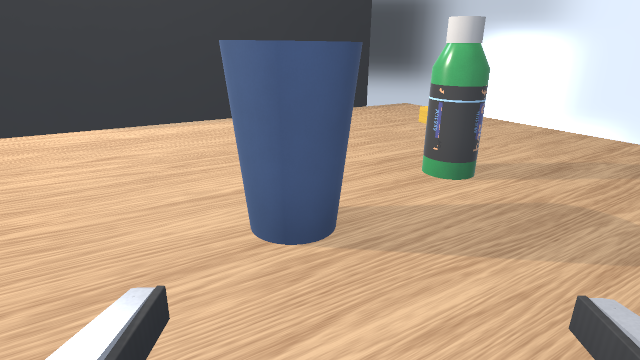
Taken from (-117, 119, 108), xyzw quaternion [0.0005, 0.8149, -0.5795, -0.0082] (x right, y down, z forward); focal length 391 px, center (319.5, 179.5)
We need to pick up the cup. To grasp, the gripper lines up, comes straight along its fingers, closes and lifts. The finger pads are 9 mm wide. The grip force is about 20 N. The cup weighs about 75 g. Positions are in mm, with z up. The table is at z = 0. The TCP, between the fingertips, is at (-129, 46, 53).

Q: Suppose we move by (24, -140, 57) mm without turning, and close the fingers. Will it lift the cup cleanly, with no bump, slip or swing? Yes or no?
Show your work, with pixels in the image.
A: Open fingertips: (205, 39) and (380, 42)
Their height above the table: 109 mm
Way in: clear.
The fingers overlap it by 27 mm from their tips.
Width at the pads: 70 mm
Once gripped, the pads press on it about 20° from head-on.
Weight: about 75 g
Center of mass: (292, 143)
The pads can hold that.
Answer: Yes
